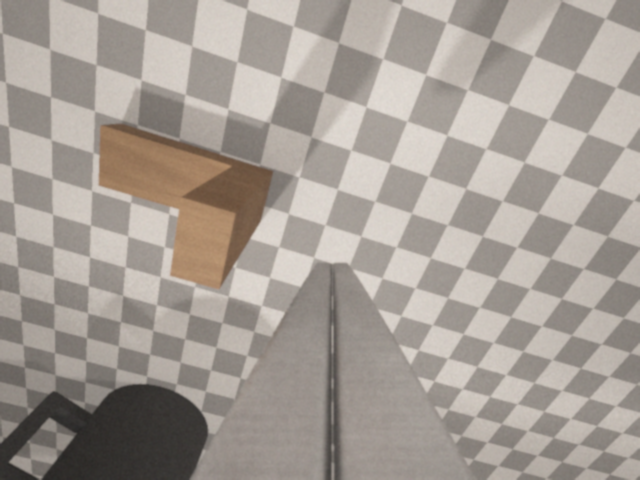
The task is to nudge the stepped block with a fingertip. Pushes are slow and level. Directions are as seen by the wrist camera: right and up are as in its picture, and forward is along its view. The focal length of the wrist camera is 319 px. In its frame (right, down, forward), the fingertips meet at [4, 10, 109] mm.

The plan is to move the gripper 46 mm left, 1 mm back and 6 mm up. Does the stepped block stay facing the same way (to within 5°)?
No.

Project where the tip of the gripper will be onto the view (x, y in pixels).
[196, 252]

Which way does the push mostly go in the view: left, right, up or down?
left

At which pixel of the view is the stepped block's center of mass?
[203, 193]

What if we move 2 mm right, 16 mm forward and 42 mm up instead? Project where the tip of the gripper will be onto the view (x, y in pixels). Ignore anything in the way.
[336, 159]

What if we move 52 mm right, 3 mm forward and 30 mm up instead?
[481, 184]
